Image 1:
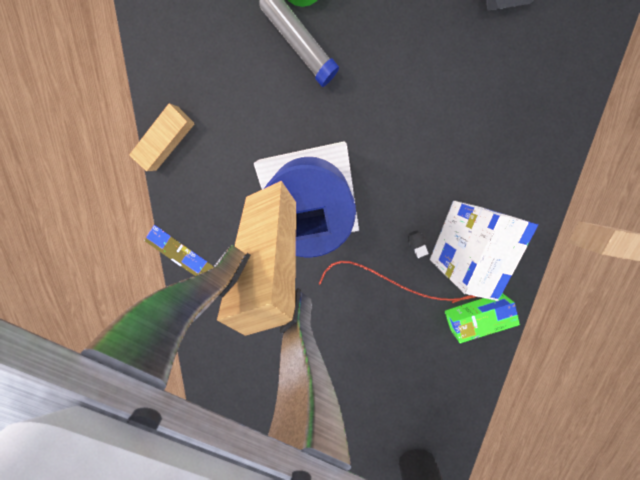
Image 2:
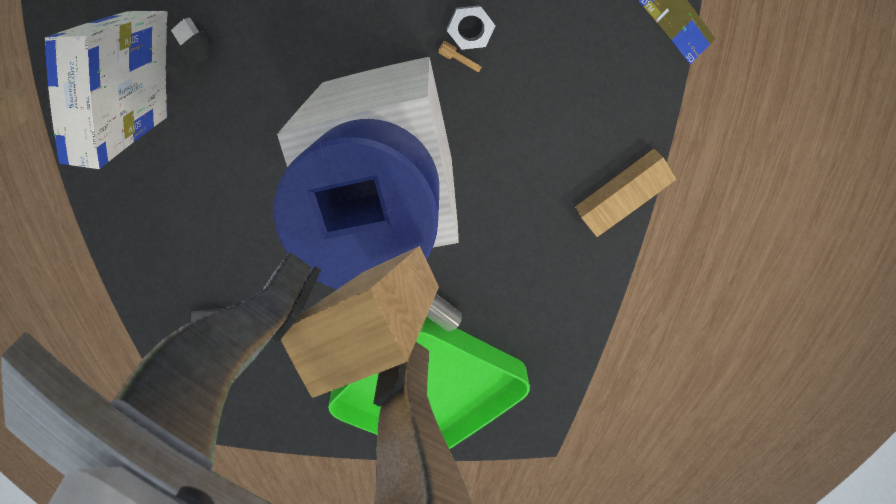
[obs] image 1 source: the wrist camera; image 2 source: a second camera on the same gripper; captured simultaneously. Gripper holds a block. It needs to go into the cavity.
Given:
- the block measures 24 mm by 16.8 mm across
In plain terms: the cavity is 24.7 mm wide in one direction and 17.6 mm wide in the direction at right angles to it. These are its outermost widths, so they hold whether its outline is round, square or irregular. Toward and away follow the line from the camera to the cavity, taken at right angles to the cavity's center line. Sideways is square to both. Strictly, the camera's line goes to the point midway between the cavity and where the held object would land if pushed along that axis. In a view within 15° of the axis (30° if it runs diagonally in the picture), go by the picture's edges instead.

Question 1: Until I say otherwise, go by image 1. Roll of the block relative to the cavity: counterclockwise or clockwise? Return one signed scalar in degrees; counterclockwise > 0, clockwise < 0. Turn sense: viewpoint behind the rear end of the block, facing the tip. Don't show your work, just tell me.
14.2
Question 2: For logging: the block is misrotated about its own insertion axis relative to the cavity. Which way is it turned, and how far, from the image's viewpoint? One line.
counterclockwise 14.2 degrees
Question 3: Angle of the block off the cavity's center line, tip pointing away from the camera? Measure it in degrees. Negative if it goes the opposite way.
-17.7
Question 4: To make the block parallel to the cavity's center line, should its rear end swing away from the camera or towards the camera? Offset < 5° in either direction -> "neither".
towards
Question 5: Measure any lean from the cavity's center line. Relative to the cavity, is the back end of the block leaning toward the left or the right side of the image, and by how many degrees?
Toward the right side, 10.3 degrees
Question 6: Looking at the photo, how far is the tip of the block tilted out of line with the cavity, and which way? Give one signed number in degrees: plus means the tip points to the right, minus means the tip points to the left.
-10.3°
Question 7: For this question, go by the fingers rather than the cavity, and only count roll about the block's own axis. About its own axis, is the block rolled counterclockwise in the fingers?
no
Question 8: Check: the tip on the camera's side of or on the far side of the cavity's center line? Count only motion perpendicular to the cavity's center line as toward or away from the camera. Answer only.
camera's side
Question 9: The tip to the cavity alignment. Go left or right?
right
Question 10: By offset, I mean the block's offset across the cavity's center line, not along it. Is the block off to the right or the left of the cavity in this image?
The left
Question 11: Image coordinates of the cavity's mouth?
(308, 224)
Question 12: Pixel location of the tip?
(271, 199)
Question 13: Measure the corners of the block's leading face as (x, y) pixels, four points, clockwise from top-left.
(246, 196), (281, 180), (296, 202), (263, 216)
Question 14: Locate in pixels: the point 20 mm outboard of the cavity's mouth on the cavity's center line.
(306, 236)
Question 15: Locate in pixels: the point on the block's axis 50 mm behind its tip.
(263, 265)
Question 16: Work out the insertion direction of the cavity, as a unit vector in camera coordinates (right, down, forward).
[0.00, -0.46, 0.89]
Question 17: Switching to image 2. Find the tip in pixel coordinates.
(400, 279)
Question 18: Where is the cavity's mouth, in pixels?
(348, 208)
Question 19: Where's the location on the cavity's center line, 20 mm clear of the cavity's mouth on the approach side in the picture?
(337, 229)
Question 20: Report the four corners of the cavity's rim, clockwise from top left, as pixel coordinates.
(313, 194), (373, 180), (384, 222), (326, 234)
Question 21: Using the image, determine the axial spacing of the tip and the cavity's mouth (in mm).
15.6 mm
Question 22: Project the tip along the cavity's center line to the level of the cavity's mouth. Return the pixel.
(404, 259)
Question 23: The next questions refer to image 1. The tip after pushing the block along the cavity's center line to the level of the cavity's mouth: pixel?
(276, 192)
